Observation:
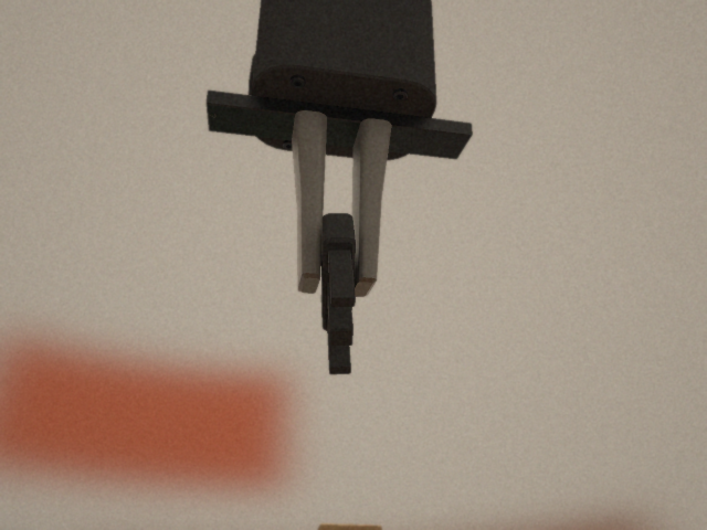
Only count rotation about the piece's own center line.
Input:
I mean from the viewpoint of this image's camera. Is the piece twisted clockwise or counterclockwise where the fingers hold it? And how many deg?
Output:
7 degrees counterclockwise
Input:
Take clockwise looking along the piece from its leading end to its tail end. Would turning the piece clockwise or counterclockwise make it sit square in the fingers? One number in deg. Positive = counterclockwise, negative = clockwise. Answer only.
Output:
-7
